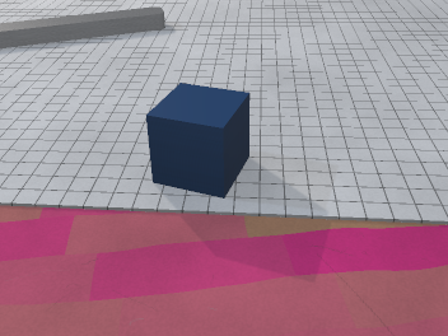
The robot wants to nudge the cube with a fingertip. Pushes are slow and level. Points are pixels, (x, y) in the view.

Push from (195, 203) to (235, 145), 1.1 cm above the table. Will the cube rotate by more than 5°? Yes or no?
Yes
